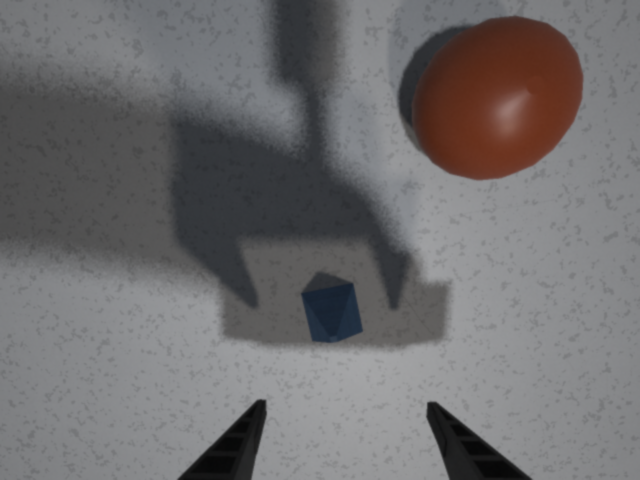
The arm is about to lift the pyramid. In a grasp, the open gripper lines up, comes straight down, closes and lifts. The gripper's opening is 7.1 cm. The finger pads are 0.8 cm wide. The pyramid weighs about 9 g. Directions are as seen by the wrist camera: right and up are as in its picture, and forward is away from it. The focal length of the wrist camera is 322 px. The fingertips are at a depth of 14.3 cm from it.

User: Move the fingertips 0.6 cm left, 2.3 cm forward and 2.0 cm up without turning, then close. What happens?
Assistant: A finger catches its edge, and pushes it aside.

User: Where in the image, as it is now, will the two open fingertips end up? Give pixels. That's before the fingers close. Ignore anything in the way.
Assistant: (262, 344) and (400, 346)

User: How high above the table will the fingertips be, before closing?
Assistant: 1.7 cm
